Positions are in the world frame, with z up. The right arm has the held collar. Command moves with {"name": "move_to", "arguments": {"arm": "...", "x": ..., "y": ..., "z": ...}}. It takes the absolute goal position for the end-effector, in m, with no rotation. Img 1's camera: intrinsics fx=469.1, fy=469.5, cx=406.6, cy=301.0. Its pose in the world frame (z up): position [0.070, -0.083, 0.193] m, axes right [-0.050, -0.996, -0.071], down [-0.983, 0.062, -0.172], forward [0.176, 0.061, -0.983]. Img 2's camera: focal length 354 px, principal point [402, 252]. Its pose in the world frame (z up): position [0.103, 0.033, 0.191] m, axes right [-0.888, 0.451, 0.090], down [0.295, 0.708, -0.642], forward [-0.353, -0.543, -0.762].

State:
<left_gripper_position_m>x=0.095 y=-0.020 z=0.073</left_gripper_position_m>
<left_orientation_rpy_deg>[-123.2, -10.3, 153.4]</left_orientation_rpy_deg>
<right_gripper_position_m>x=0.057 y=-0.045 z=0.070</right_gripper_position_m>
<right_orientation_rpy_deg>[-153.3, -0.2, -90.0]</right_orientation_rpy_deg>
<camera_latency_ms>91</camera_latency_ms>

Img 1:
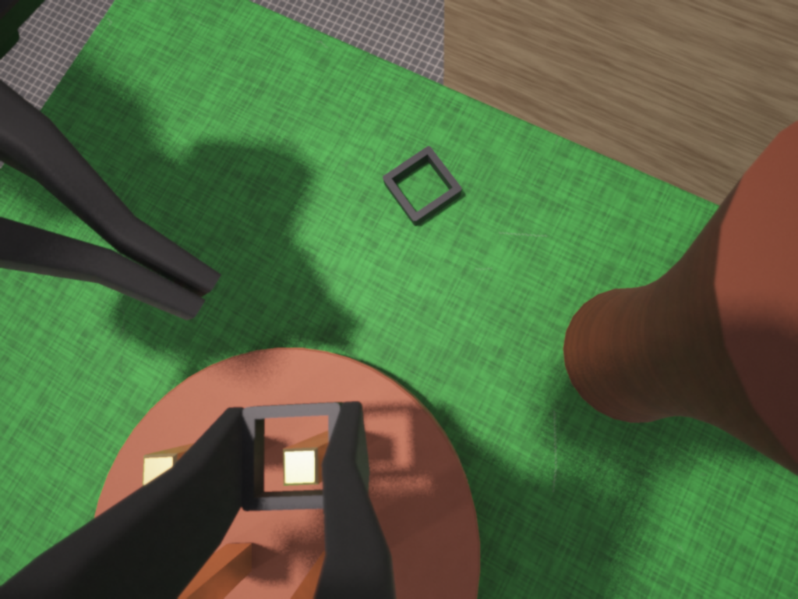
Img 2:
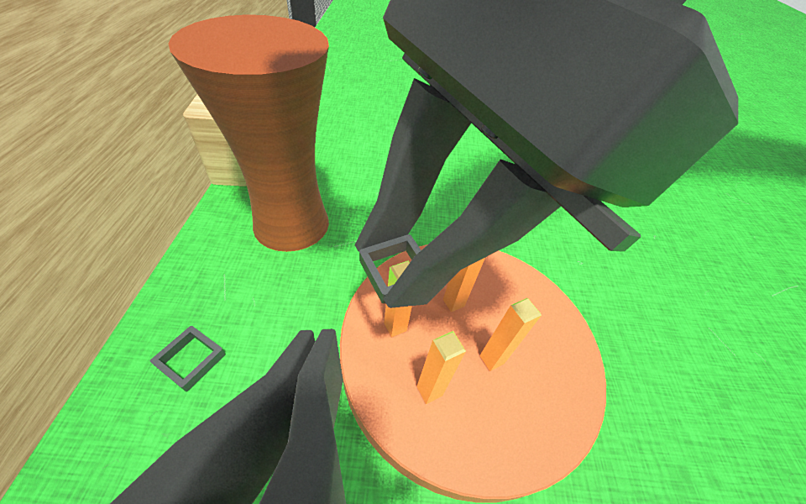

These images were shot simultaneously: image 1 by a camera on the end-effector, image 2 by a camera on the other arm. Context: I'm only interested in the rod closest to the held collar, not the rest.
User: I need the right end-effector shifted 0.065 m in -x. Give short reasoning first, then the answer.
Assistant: Now at x=0.057 y=-0.045 z=0.070
Move by x=-0.065 y=0.000 z=0.000
x: 0.057 - 0.065 = -0.008
y: -0.045 + 0.000 = -0.045
z: 0.070 + 0.000 = 0.070
Answer: {"name": "move_to", "arguments": {"arm": "right", "x": -0.008, "y": -0.045, "z": 0.070}}
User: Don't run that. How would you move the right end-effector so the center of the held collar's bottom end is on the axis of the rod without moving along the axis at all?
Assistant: {"name": "move_to", "arguments": {"arm": "right", "x": 0.053, "y": -0.045, "z": 0.070}}
